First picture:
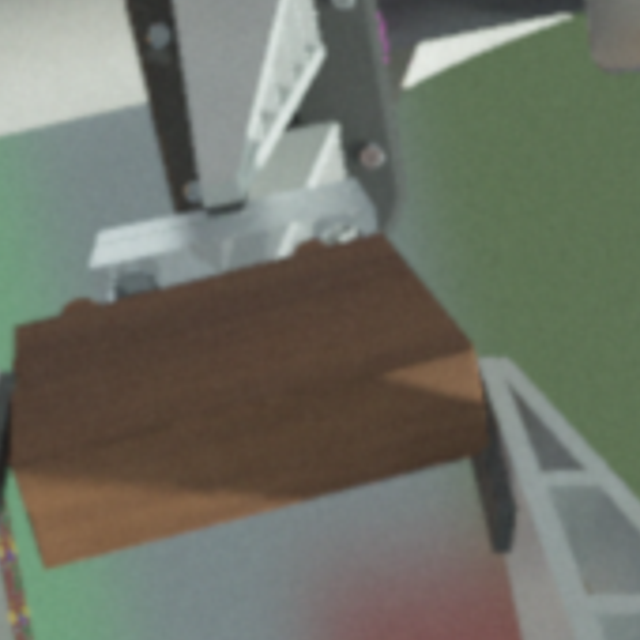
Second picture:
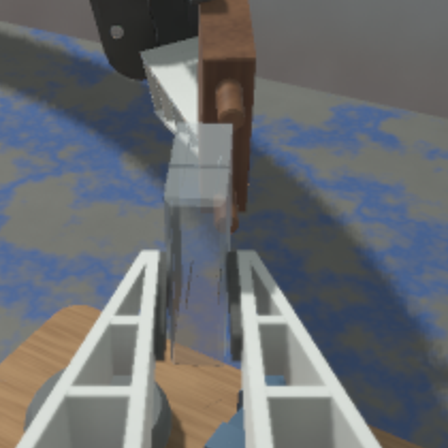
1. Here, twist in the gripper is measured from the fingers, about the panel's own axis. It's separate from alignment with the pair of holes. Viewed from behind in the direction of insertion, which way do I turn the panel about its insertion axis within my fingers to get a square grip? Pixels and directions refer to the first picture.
Clockwise
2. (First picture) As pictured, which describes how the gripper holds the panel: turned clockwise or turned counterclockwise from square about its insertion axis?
It's held turned counterclockwise from square.
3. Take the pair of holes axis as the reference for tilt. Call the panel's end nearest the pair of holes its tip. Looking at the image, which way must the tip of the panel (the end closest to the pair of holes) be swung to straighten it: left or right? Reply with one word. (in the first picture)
right
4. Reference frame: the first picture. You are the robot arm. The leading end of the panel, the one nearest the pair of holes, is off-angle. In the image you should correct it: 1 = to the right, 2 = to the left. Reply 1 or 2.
1
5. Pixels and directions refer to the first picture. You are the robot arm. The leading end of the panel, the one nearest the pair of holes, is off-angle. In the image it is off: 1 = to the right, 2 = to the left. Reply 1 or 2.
2
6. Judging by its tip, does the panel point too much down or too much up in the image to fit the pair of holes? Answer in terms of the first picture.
up
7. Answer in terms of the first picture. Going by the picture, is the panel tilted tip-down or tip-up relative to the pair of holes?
tip-up
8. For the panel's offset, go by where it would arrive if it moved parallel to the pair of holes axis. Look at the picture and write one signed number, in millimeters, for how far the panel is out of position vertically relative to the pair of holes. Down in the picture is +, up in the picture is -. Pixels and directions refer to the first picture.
-2.6 mm
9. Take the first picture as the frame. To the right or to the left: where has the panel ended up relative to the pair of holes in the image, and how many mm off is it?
To the left, 5.9 mm
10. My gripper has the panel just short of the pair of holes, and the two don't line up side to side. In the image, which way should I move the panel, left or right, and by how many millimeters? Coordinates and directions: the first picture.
Right, 5.9 mm
